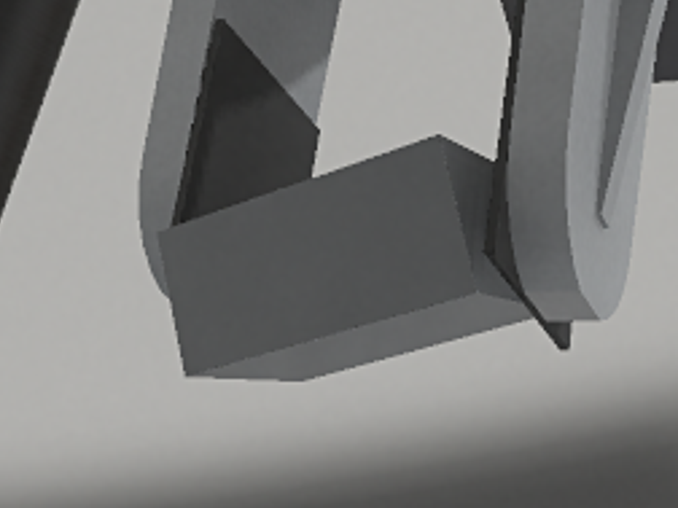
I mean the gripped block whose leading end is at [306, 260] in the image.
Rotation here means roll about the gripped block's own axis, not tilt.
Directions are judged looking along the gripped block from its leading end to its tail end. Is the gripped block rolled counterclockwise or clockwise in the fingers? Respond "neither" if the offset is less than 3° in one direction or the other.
Counterclockwise
